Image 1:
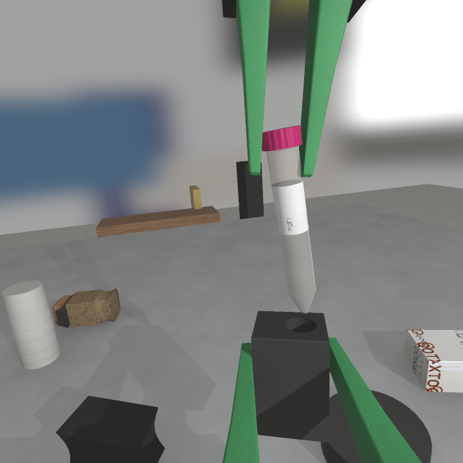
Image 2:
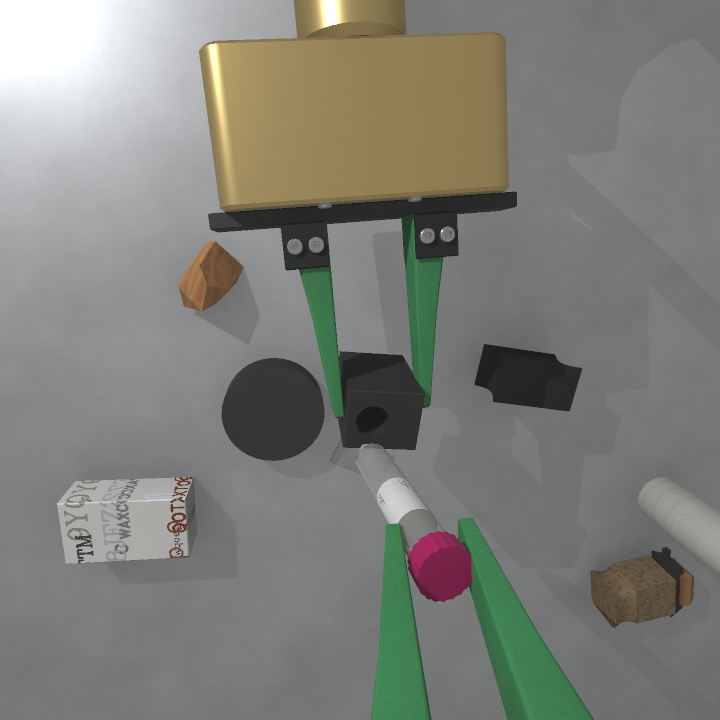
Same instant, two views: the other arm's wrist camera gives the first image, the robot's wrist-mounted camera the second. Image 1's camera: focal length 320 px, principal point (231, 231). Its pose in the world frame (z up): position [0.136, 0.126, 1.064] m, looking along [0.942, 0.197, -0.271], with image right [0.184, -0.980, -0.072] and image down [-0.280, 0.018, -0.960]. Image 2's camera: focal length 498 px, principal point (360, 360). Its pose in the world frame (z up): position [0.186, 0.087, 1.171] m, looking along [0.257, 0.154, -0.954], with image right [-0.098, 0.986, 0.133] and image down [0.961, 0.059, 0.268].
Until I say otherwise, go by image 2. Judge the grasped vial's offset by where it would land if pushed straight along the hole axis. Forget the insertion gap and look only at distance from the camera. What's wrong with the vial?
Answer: Too far from the camera.
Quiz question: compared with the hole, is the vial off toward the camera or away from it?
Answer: Away from it
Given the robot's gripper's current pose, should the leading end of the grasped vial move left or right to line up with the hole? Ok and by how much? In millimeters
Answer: right, 6.2 mm
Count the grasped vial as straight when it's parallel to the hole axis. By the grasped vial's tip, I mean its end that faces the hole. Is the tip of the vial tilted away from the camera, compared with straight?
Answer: Yes
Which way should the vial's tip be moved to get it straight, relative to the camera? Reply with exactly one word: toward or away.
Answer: toward
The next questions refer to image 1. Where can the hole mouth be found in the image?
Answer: (300, 324)
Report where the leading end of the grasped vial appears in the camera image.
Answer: (304, 311)
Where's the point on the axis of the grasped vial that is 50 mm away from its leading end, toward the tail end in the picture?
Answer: (290, 210)
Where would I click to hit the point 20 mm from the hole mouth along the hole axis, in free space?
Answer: (299, 281)
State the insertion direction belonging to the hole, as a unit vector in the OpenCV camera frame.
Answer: [0.05, 0.98, 0.19]
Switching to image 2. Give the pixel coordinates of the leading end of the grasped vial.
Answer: (364, 447)
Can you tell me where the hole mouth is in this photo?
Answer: (372, 421)
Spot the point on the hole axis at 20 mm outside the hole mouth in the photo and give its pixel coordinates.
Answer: (380, 446)
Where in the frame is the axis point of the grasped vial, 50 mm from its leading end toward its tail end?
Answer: (403, 508)
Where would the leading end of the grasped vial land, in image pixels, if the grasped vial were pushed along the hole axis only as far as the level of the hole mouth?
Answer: (364, 447)
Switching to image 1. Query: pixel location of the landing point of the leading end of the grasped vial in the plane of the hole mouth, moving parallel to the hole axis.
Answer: (304, 312)
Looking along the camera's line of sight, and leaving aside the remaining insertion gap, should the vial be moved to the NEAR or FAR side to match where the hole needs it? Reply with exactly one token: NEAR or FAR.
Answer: NEAR
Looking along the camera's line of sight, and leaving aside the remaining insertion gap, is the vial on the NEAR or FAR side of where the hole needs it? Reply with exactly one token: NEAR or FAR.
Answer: FAR
